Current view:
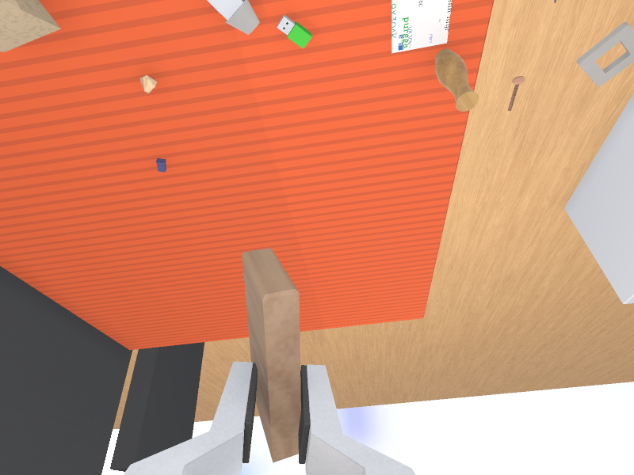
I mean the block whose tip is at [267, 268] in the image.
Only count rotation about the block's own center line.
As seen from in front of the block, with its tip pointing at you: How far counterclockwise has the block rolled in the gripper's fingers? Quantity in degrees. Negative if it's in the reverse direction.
17
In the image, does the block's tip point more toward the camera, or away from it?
Toward
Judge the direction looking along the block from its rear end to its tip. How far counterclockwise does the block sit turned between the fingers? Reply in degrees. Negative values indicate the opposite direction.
-17
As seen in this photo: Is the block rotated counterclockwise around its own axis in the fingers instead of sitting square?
Yes
